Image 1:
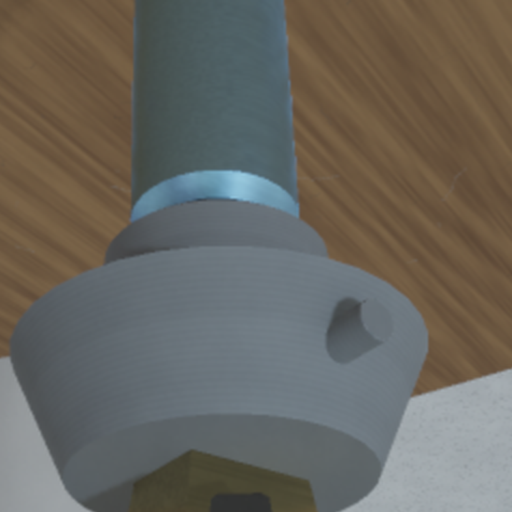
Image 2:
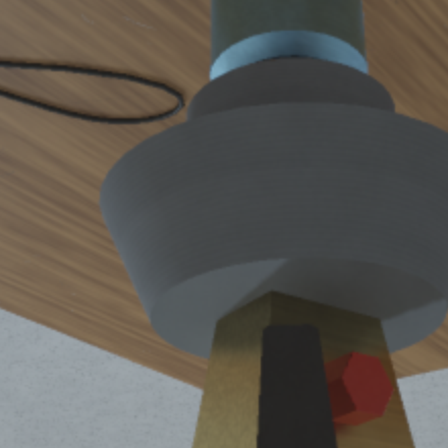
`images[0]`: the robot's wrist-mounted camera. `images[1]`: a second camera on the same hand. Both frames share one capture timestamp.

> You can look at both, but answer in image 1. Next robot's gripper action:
It's lined up and straight, so guide it straight on.
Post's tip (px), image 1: (215, 237)
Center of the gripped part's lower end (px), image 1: (216, 264)
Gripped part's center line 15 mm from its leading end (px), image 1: (219, 387)
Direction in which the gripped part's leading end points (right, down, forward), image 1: [-0.02, -0.88, 0.48]
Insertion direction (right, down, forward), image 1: [-0.02, -0.88, 0.48]
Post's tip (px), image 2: (289, 92)
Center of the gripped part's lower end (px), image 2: (290, 117)
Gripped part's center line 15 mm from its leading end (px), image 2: (294, 231)
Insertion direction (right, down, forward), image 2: [-0.02, -0.88, 0.48]
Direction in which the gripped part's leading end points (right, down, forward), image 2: [-0.02, -0.88, 0.48]
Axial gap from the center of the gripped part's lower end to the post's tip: 4 mm
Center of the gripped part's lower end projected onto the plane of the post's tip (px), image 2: (289, 92)
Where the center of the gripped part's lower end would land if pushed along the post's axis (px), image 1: (215, 237)

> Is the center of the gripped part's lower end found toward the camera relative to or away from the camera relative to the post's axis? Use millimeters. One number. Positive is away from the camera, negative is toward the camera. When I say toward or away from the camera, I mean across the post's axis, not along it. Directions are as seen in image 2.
0

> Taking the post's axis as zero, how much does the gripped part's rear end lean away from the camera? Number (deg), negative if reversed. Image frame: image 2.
0
